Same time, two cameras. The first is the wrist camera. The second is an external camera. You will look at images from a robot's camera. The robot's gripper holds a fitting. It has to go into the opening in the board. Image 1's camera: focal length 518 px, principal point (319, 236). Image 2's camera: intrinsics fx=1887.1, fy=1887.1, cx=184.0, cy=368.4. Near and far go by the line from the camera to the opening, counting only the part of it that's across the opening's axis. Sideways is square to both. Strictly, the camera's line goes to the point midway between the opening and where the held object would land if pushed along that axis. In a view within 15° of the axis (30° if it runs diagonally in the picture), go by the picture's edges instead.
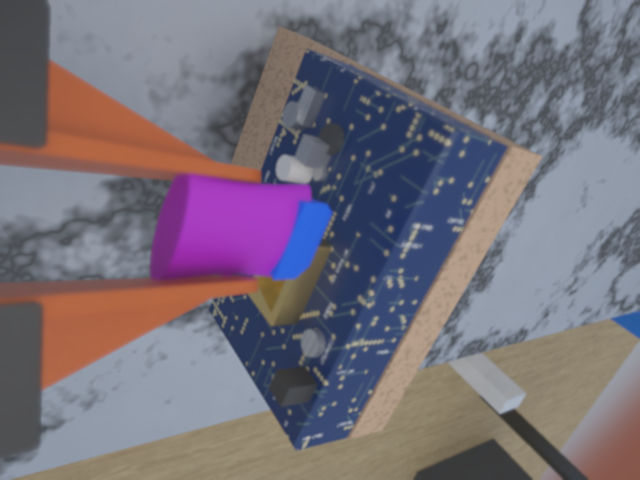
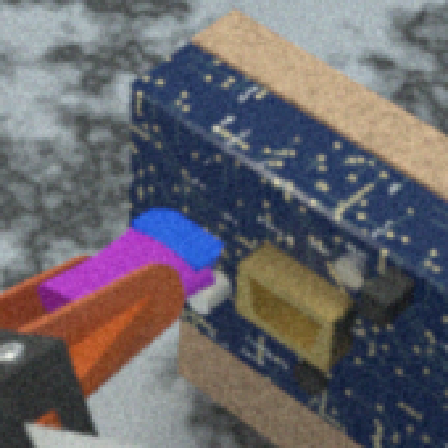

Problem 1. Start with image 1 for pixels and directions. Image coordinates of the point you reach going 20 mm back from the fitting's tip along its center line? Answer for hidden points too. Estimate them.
(230, 230)

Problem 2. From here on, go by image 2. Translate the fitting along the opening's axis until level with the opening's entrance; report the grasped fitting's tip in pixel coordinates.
(216, 224)

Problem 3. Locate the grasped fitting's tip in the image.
(196, 238)

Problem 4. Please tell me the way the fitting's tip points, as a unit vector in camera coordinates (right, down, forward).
[0.67, -0.48, 0.57]

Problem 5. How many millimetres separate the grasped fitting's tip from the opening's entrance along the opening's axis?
5 mm

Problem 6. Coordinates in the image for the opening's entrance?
(283, 316)

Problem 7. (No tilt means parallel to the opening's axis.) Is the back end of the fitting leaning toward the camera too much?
Yes

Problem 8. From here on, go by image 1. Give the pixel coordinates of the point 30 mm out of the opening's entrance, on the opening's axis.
(154, 267)

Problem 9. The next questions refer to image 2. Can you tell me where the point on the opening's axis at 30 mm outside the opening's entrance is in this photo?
(175, 405)

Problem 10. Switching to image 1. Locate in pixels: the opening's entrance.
(275, 270)

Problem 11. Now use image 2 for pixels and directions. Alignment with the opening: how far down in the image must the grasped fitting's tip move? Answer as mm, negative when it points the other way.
+22

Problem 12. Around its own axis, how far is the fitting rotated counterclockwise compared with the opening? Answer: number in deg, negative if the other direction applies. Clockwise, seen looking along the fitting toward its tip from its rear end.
+0.7

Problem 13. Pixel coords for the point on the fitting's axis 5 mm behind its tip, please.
(178, 250)

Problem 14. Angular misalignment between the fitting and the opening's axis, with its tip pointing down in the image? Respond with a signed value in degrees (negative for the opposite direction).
+2.9

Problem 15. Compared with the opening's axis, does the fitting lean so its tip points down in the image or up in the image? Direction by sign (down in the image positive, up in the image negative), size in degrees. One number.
+2.9

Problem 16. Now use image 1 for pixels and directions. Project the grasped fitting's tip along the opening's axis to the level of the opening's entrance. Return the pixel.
(331, 234)

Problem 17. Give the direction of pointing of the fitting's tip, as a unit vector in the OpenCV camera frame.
[0.71, 0.01, 0.71]

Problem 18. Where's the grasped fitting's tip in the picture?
(311, 232)
